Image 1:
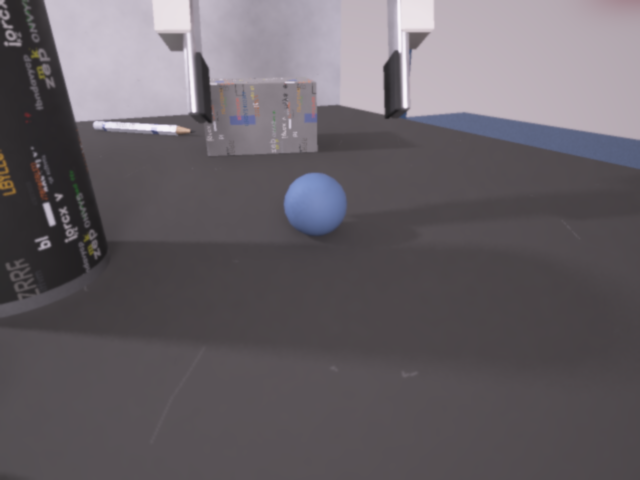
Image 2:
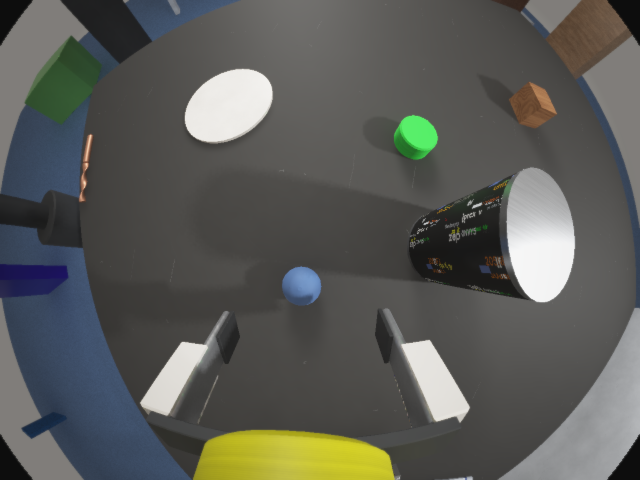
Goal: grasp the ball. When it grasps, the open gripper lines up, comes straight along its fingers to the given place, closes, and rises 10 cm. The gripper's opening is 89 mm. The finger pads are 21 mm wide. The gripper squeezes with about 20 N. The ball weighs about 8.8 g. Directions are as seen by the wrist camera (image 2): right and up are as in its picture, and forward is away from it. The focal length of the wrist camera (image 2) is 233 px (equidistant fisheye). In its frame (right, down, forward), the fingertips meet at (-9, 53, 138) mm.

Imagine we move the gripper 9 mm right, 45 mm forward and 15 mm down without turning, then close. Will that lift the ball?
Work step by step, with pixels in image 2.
Open fingertips: (266, 322) and (373, 319)
Their height above the table: 8 mm
Way in: clear.
Between the pads: nothing. They close 7 mm to the side of it.
Answer: No.

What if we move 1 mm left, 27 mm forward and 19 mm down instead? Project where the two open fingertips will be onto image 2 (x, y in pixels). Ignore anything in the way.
(249, 335) and (365, 334)

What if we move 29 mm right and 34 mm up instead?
(278, 274) and (421, 268)

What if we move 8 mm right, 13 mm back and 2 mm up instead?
(242, 329) and (394, 325)

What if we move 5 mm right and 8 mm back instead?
(241, 328) and (387, 325)
